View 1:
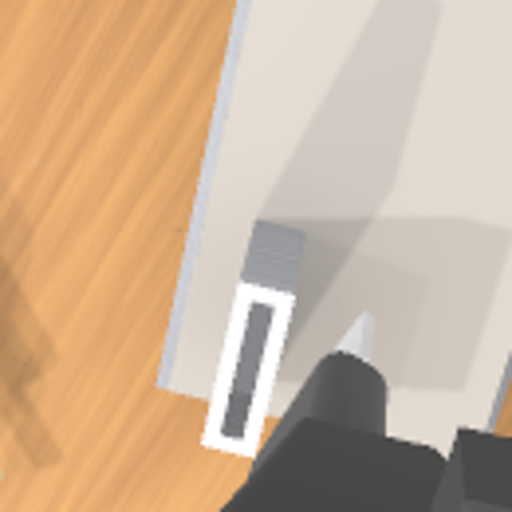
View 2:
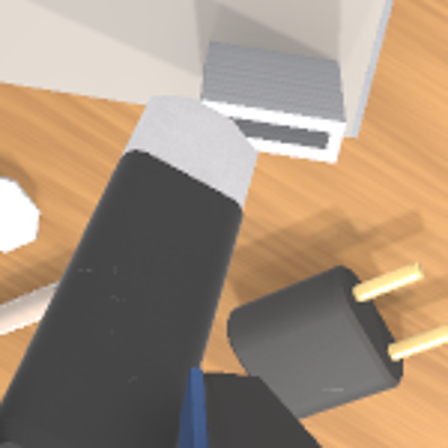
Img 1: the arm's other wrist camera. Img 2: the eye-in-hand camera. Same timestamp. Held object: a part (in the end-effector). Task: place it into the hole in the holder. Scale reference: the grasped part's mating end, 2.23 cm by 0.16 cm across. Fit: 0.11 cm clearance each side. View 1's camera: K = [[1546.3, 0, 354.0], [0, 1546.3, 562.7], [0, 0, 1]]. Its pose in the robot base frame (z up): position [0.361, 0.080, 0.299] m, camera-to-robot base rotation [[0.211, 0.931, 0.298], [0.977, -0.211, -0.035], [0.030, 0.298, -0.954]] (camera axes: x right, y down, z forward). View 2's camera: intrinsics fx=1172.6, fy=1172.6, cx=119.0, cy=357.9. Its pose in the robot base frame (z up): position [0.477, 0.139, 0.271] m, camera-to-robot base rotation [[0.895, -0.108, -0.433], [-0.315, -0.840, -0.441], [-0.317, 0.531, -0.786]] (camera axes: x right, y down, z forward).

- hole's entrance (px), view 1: [246, 372]
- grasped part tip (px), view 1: [330, 361]
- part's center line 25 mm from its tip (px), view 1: [321, 410]
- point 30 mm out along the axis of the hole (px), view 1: [229, 449]
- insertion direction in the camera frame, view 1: [0.02, -0.49, 0.87]
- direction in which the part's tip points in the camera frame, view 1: [0.03, -0.38, 0.92]
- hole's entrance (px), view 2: [269, 131]
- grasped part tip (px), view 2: [210, 109]
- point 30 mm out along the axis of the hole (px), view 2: [268, 199]
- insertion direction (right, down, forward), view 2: [0.11, -0.58, 0.81]
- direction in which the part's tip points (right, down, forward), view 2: [0.22, -0.59, 0.78]
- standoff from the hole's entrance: 20.2 mm
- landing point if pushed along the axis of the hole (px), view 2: [214, 69]
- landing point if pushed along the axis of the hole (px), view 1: [334, 314]
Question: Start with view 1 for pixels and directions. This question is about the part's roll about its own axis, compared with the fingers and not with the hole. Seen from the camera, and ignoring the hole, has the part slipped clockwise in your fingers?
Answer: Yes
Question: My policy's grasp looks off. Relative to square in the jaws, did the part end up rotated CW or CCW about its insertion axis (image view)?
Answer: CW
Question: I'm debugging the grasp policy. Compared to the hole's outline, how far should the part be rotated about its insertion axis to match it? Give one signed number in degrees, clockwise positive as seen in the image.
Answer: -18°
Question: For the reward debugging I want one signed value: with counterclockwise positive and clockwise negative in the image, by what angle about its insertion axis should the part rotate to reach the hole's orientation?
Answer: 18°
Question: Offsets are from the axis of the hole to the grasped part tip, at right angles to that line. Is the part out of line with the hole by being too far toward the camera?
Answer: Yes
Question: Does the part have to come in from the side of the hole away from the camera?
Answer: No
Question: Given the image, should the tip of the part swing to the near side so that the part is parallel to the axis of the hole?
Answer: yes
